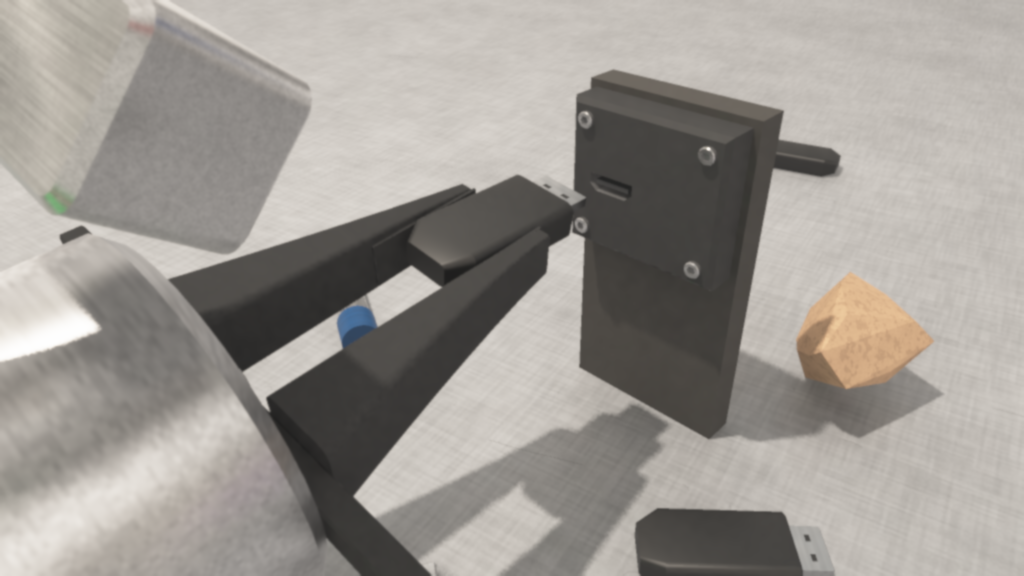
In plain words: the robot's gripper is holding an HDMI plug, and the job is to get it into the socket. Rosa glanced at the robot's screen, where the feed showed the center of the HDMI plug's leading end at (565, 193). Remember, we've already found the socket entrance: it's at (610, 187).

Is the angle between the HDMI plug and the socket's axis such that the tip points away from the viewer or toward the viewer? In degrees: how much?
Toward, 0.4°
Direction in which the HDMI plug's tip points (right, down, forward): [0.70, -0.41, 0.59]
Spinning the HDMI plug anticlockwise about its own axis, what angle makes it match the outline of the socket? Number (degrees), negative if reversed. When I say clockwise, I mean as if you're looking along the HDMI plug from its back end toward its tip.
8.6
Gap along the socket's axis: 18.1 mm
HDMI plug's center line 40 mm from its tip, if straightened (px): (453, 248)
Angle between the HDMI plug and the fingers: 5.0°
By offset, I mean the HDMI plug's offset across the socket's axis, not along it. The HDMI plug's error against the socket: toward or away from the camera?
Toward
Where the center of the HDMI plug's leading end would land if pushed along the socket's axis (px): (607, 172)
